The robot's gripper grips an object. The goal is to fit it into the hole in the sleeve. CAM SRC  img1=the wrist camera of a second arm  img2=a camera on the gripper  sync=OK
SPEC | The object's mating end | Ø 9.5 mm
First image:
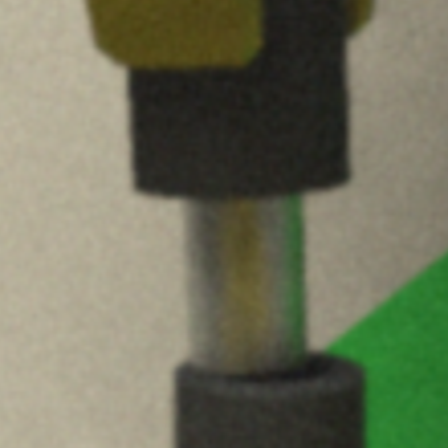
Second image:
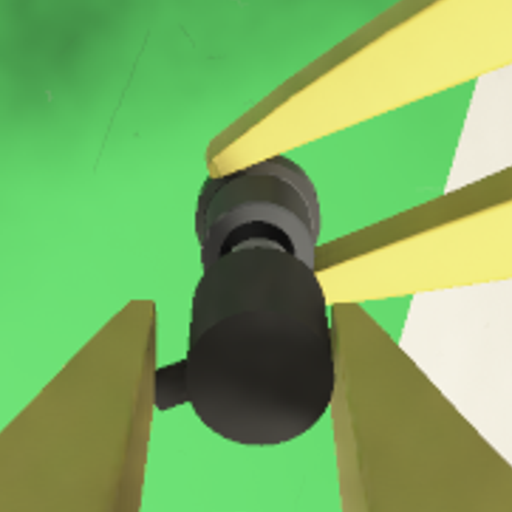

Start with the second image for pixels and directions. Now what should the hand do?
Swing the object's tail end 2 degrees toward the viewer, pivoting on its tip. Shift the object 2 mm toward the viewer. Then guide it straight in.
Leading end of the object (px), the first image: [249, 362]
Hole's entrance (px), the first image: [269, 367]
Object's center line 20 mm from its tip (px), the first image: [238, 107]
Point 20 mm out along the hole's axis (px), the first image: [269, 113]
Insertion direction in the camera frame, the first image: [0.00, 0.95, 0.30]
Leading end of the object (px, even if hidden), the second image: [258, 270]
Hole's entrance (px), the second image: [257, 257]
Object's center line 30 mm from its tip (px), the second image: [259, 361]
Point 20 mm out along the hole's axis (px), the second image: [257, 307]
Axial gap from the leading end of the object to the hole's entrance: 0 mm
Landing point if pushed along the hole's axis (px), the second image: [258, 269]
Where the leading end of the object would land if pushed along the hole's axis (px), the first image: [249, 366]
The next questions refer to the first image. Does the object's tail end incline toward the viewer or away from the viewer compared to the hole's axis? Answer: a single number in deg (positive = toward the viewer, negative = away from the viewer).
0
